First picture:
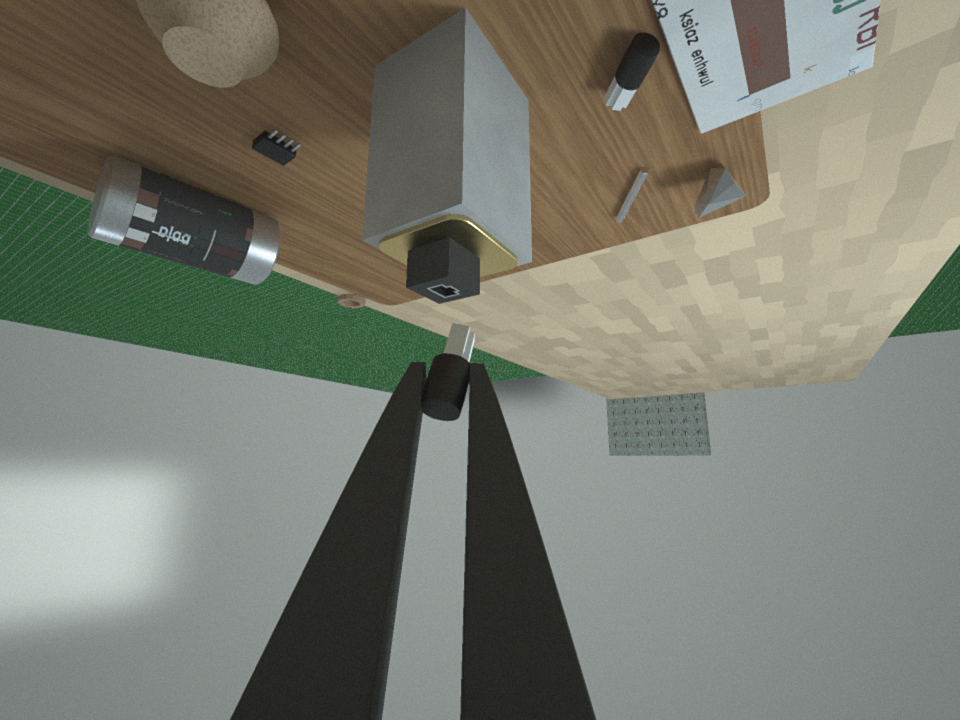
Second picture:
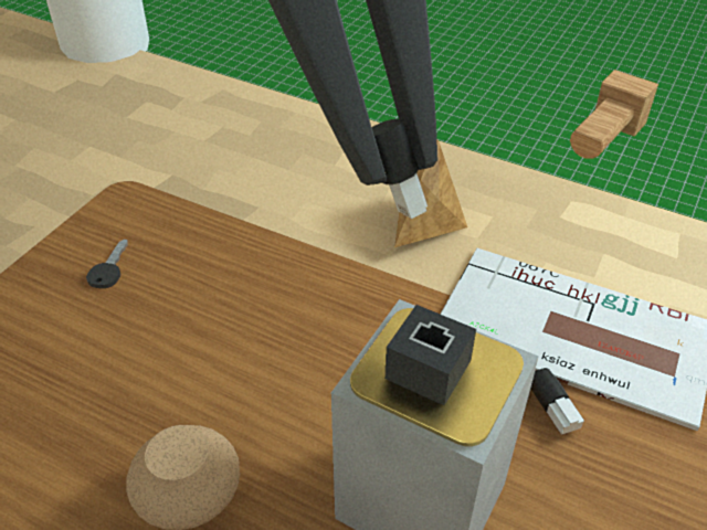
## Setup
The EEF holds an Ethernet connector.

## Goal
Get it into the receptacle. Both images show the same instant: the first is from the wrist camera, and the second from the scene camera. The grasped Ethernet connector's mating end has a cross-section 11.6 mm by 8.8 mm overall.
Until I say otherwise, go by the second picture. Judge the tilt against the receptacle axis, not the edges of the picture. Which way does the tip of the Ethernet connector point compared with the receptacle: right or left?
Right
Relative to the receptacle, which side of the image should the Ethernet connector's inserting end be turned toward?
Left
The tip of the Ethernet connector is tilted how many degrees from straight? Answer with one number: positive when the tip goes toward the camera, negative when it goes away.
+14.6°
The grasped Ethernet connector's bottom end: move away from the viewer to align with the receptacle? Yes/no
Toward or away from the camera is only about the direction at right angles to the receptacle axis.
No
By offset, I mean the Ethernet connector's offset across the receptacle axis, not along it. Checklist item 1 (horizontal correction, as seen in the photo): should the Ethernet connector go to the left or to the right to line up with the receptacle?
Right
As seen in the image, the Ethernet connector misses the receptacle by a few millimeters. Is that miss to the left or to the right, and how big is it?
To the left, 11.4 mm
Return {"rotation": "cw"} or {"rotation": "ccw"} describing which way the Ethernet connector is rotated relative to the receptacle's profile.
{"rotation": "cw"}
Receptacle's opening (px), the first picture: [443, 291]
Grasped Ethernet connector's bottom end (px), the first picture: [460, 334]
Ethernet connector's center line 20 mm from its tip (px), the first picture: [449, 375]
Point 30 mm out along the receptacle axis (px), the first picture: [441, 352]
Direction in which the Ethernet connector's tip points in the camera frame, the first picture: [0.18, -0.78, 0.60]
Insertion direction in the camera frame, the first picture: [0.01, -0.97, 0.23]
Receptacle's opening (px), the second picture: [431, 337]
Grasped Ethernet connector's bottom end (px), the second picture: [412, 211]
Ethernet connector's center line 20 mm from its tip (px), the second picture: [395, 164]
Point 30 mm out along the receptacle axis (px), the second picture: [438, 280]
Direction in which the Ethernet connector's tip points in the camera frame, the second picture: [0.34, 0.84, 0.42]
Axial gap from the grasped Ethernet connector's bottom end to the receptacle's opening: 31.3 mm
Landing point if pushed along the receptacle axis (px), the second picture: [408, 271]
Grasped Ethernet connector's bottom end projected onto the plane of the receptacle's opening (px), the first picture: [461, 258]
